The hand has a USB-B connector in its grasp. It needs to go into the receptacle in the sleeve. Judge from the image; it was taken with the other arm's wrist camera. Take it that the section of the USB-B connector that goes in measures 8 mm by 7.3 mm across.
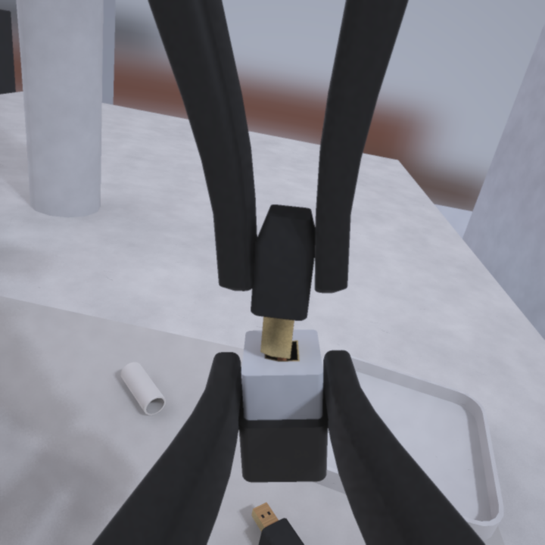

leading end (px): (276, 348)
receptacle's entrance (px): (281, 350)
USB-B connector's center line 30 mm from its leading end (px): (287, 233)
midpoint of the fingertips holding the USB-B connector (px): (284, 280)
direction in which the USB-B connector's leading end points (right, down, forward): [-0.08, 0.91, 0.40]
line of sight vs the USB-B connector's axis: 57°

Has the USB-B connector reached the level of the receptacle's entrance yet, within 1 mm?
yes
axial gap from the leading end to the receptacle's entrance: 0.9 mm
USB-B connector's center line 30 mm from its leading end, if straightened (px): (273, 234)
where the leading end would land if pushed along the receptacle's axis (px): (276, 351)

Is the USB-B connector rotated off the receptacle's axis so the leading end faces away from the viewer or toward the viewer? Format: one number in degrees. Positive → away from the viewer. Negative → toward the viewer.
-1

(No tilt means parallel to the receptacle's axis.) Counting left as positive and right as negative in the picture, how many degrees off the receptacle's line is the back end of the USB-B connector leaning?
-6°

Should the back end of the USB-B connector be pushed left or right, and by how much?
Left, 6°

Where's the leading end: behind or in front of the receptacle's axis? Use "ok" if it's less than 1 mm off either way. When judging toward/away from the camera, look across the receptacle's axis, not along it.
ok

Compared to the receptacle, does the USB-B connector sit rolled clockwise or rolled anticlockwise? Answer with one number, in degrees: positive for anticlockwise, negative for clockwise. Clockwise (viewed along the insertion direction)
-6
